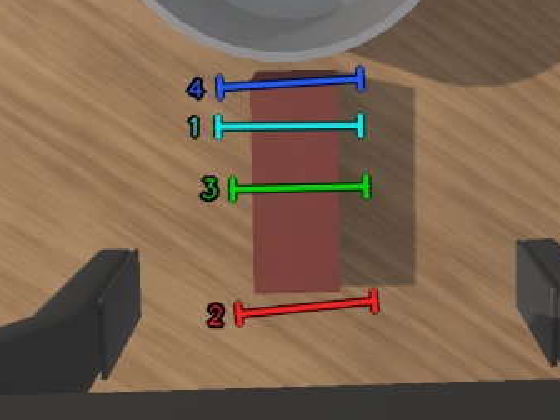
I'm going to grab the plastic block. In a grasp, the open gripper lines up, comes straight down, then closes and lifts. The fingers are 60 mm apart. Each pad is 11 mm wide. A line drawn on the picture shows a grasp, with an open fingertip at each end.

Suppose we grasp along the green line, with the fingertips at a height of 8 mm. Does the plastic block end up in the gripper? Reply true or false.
true
